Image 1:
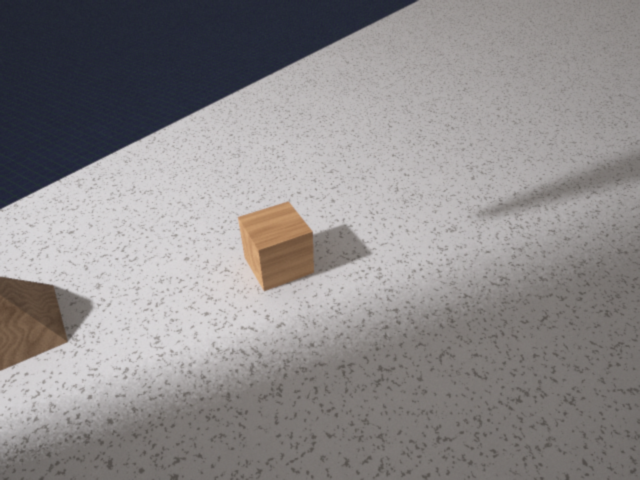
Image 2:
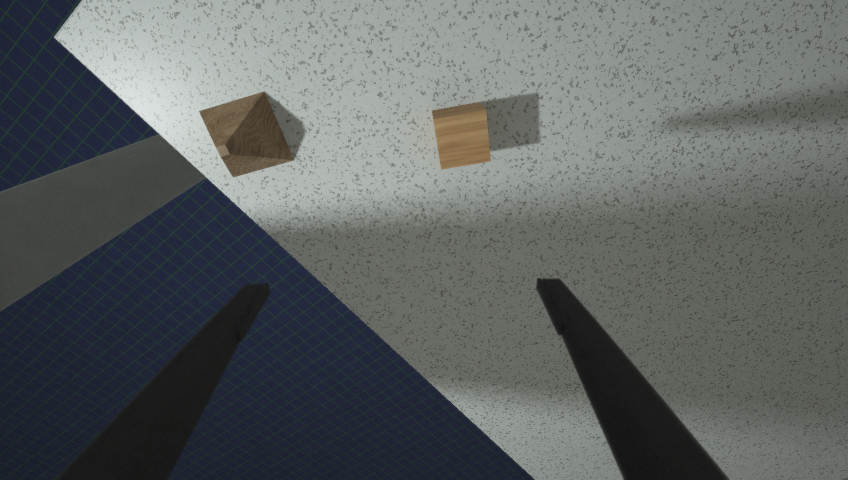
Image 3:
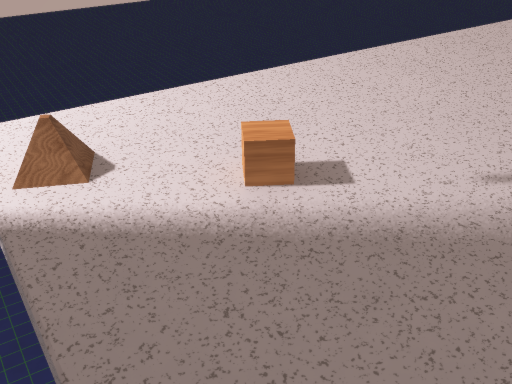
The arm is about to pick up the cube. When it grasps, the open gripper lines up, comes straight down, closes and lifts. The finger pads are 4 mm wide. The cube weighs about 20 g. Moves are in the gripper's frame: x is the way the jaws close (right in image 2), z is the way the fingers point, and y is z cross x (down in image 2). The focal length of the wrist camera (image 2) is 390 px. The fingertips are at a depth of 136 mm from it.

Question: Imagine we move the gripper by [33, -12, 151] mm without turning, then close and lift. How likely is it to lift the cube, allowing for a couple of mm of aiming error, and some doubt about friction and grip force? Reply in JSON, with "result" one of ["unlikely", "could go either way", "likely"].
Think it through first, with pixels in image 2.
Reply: Open fingertips: [390, 146] and [527, 144]
Their height above the table: 11 mm
Way in: clear.
The fingers overlap it by 21 mm from their tips.
Width at the pads: 32 mm
Once gripped, the pads press on it about 10° from head-on.
Weight: about 20 g
Center of mass: [460, 135], 8 mm horizontally from the middle of where it's gripped
The pads can hold that.
Answer: {"result": "likely"}

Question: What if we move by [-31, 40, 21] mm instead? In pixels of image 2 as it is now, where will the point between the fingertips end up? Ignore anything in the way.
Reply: [338, 335]

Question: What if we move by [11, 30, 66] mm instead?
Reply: [429, 262]

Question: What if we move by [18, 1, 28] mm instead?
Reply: [449, 248]

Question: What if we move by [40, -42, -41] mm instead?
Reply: [581, 222]

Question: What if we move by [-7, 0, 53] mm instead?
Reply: [392, 222]

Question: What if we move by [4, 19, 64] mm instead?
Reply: [416, 246]

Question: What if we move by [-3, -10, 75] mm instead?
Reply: [401, 185]
